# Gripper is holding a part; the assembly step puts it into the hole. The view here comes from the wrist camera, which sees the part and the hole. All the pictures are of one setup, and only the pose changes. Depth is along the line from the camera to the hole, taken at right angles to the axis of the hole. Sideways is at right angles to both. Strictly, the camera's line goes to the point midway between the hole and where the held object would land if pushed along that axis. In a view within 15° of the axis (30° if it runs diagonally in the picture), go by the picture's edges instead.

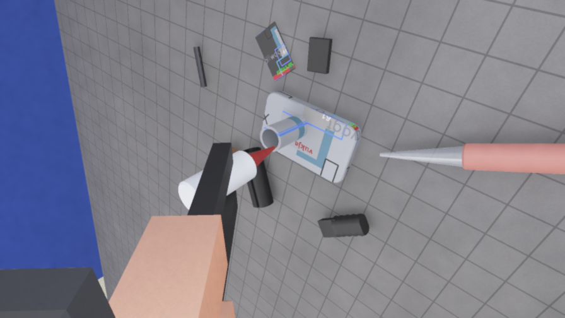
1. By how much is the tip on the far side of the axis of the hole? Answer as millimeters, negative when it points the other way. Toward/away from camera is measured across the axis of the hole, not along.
-7
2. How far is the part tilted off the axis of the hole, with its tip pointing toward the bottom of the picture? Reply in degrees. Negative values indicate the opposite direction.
-3.5
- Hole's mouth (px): (270, 139)

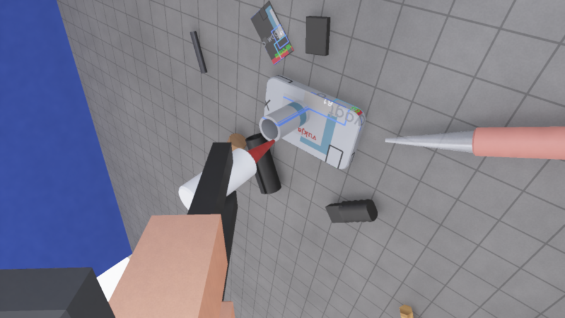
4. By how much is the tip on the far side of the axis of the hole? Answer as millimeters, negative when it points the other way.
-4
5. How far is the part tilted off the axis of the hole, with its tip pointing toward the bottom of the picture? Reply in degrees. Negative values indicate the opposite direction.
-3.9
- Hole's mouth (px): (269, 129)

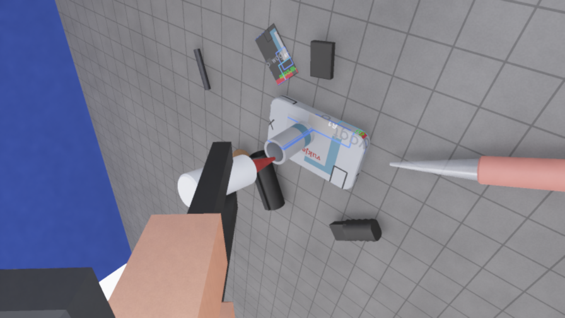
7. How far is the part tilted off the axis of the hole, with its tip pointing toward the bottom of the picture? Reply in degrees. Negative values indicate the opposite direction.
8.8
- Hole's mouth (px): (274, 152)

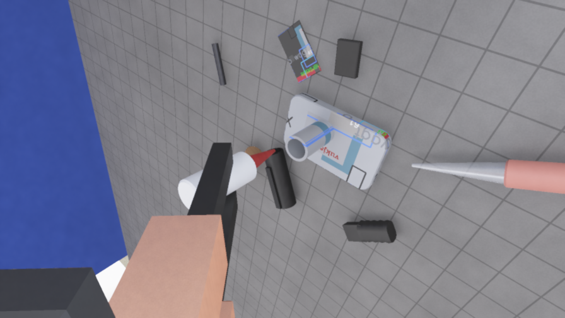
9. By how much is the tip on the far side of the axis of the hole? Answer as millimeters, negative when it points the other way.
7
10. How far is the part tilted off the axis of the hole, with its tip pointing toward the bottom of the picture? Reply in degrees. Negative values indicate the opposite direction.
1.6
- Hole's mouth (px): (296, 148)
